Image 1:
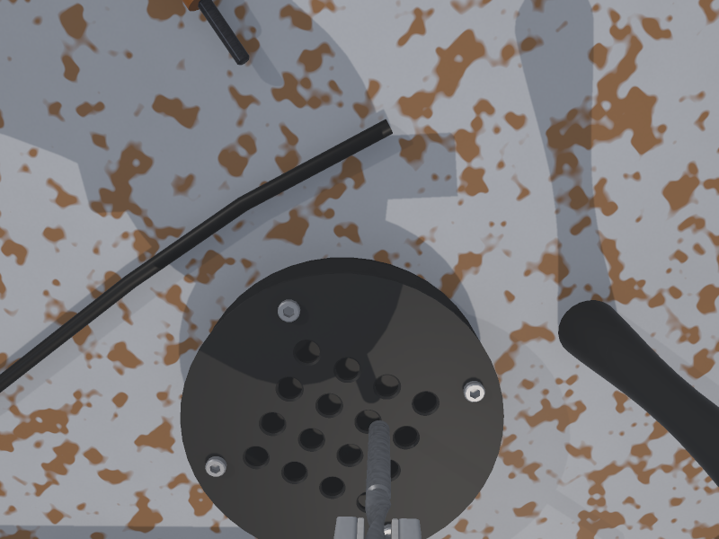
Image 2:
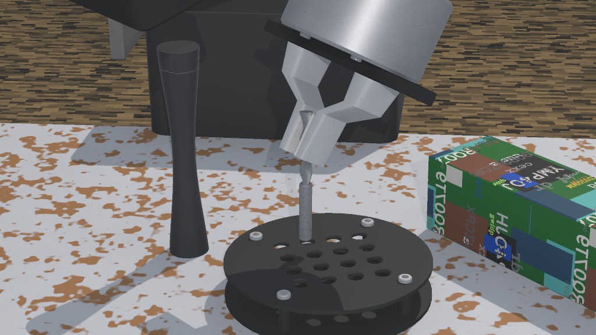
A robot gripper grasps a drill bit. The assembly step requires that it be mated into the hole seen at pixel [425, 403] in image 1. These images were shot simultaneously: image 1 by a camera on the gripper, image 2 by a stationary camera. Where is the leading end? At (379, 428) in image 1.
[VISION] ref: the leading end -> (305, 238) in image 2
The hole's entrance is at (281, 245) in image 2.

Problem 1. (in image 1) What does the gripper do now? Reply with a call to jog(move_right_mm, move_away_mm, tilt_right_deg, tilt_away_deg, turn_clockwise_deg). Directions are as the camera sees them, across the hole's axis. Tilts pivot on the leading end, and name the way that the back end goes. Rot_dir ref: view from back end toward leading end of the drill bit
jog(14.3, -0.9, 3, 2, 0)

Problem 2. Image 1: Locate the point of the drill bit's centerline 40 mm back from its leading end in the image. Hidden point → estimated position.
(377, 533)

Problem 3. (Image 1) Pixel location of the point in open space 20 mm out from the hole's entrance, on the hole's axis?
(436, 443)

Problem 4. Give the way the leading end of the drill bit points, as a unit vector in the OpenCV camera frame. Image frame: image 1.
[0.04, -0.25, 0.97]

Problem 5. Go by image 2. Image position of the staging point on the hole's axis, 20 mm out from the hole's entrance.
(280, 206)

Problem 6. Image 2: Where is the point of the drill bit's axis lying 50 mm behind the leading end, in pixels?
(306, 140)

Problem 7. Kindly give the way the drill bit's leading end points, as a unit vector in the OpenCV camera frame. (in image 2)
[0.00, 0.89, 0.45]

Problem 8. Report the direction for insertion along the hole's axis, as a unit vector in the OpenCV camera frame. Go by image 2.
[0.01, 0.92, 0.40]

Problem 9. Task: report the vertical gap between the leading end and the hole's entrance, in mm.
8 mm

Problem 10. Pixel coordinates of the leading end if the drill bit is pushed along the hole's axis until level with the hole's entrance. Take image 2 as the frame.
(305, 253)

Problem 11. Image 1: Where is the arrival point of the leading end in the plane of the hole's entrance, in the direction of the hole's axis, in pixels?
(378, 414)

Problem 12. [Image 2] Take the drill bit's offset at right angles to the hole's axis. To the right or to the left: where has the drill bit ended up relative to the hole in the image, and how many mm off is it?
To the right, 11 mm

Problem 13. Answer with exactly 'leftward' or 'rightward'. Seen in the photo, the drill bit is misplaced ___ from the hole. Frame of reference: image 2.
rightward
